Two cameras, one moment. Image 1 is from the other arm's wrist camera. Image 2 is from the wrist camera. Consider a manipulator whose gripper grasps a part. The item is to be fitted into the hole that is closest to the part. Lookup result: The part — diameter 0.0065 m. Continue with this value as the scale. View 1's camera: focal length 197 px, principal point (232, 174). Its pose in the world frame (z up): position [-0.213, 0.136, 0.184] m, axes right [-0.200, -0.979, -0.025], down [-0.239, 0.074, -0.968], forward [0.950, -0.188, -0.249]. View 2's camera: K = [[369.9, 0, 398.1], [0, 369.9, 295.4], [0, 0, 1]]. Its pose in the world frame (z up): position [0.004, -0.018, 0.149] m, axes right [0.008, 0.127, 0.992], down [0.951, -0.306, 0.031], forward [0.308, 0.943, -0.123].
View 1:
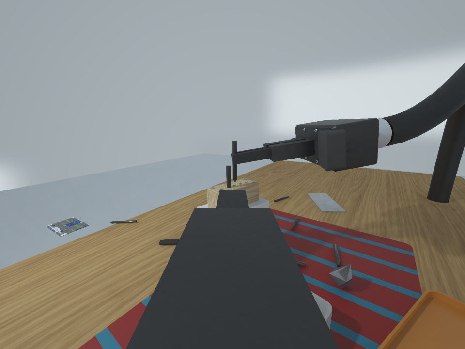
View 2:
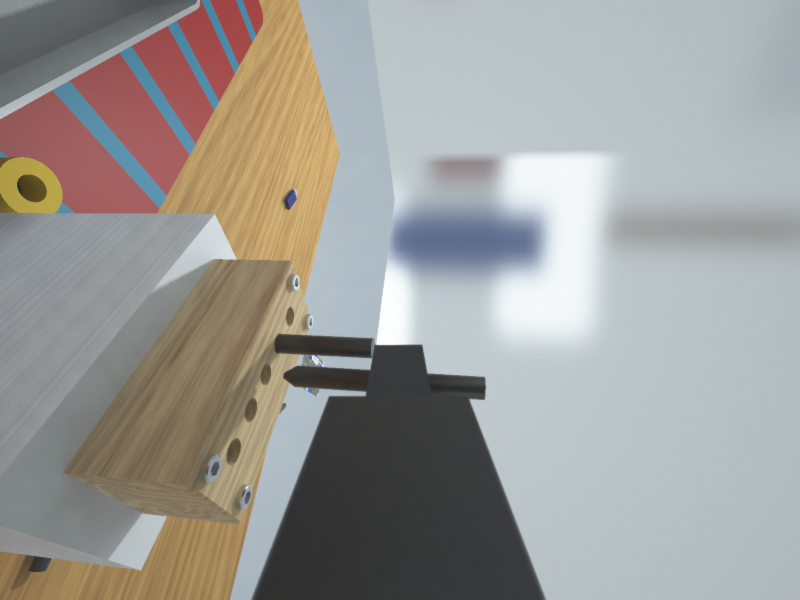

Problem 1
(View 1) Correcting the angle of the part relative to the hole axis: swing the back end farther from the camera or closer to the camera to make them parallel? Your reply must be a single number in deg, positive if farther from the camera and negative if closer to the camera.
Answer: 0
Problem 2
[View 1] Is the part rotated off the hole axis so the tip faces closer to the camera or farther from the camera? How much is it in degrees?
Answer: 0°
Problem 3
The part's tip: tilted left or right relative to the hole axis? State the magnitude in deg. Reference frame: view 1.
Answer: 0°
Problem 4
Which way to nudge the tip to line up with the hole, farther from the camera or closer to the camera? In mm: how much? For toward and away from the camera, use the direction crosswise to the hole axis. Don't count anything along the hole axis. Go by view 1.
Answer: 0.0 mm
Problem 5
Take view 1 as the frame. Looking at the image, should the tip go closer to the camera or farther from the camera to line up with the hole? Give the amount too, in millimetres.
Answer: 0.0 mm
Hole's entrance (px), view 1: (235, 185)
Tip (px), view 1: (235, 181)
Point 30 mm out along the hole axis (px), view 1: (234, 165)
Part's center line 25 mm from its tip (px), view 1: (234, 165)
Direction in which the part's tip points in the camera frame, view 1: [0.02, 0.97, 0.25]
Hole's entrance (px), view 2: (266, 374)
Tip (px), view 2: (284, 375)
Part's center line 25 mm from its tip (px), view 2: (364, 380)
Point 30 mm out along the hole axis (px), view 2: (360, 380)
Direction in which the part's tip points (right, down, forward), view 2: [-0.99, -0.03, 0.13]
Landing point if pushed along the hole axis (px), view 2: (265, 374)
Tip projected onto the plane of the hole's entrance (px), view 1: (235, 185)
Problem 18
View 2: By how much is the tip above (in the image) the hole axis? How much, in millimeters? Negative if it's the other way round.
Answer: 0.0
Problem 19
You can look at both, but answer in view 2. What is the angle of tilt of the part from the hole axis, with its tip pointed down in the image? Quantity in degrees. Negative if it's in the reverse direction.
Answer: 0
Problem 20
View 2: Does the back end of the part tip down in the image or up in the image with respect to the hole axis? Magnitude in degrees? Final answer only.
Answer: 0°
